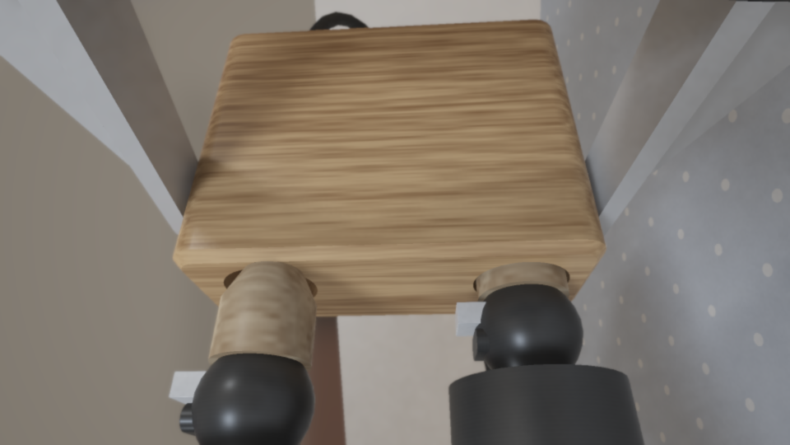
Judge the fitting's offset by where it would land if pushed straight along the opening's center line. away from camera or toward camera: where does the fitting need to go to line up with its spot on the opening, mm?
away from camera, 6.6 mm

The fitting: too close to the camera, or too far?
Too close
